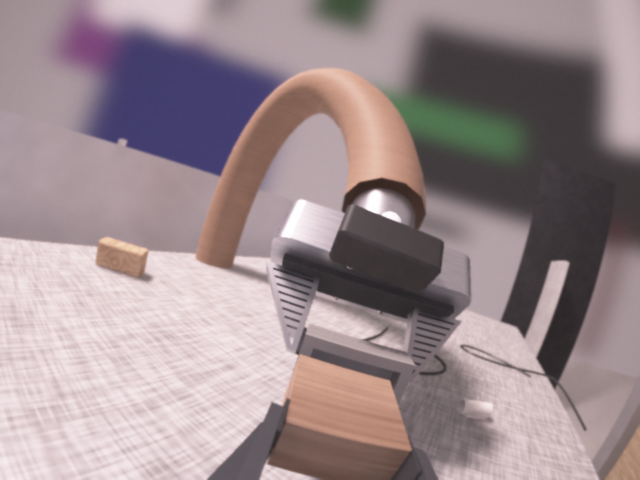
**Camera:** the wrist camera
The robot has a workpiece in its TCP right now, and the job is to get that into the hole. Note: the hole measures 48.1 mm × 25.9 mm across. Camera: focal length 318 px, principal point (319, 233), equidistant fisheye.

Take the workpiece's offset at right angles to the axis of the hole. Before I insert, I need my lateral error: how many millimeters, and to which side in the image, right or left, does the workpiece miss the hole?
7 mm, left
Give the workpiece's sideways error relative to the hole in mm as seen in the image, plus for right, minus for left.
-7 mm
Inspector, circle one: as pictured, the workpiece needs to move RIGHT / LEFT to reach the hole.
Right
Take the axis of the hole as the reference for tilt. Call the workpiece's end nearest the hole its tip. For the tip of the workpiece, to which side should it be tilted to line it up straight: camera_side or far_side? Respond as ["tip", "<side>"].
["tip", "far_side"]
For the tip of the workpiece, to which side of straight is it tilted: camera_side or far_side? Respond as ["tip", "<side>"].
["tip", "camera_side"]
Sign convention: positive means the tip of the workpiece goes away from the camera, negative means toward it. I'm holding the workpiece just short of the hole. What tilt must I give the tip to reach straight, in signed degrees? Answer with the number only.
7
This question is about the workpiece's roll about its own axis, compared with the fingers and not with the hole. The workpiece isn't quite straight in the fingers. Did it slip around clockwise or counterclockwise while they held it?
It slipped around counterclockwise, 2 degrees.
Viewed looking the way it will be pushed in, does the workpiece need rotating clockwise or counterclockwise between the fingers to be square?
clockwise
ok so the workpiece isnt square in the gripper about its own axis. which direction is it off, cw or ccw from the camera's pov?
ccw
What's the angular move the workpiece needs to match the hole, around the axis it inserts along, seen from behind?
2 degrees counterclockwise
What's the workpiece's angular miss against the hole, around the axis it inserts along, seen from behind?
2 degrees clockwise
